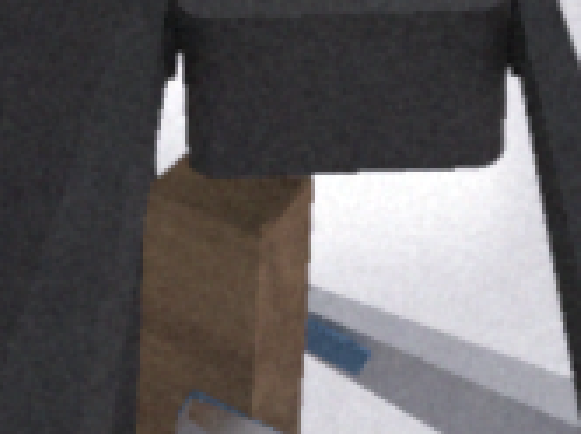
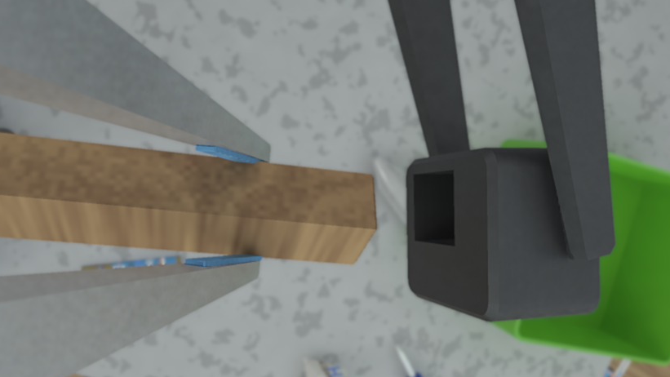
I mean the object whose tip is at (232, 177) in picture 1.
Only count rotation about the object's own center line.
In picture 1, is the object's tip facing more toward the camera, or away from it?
toward
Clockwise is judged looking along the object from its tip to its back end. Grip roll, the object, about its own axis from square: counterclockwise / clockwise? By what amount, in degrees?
clockwise, 30.0°
